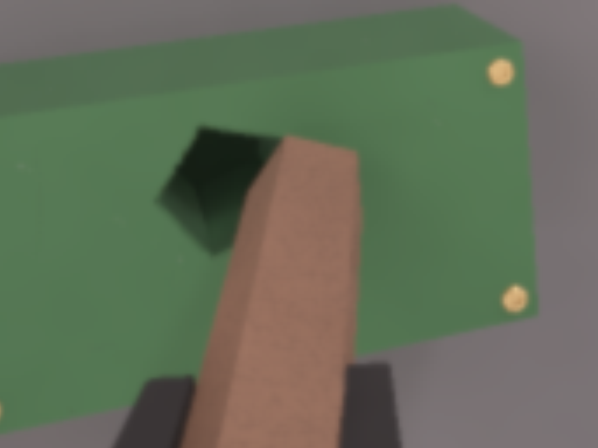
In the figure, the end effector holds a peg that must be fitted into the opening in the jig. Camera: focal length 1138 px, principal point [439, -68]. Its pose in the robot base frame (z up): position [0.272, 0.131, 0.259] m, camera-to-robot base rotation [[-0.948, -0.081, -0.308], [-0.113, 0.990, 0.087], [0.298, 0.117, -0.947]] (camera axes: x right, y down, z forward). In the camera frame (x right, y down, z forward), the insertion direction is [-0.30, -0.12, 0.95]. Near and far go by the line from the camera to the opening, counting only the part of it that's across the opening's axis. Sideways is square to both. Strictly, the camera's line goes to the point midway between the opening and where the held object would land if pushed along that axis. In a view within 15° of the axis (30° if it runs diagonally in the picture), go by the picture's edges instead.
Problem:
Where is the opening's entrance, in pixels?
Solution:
[230, 189]

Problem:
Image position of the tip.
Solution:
[310, 186]

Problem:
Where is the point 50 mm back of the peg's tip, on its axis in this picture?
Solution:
[287, 334]

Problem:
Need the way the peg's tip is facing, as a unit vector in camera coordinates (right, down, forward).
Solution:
[-0.04, -0.23, 0.97]

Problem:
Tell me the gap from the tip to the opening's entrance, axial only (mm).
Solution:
3.1 mm

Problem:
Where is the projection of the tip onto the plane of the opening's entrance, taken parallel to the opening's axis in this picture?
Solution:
[307, 181]

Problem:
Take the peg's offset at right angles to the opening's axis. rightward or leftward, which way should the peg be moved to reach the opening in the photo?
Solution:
leftward

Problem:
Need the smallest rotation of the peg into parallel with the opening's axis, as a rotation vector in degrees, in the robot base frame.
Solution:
[8, -14, 0]

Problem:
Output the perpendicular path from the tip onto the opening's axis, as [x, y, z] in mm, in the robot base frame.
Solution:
[15.0, 1.8, 0.0]

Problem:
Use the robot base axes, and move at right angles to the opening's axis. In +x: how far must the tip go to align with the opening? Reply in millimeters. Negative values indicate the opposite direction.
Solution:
15.0

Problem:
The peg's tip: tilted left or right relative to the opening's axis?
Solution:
Right

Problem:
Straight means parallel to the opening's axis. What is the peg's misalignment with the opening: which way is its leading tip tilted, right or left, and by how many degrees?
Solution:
Right, 16 degrees

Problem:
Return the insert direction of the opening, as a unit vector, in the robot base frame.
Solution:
[0.00, 0.00, -1.00]
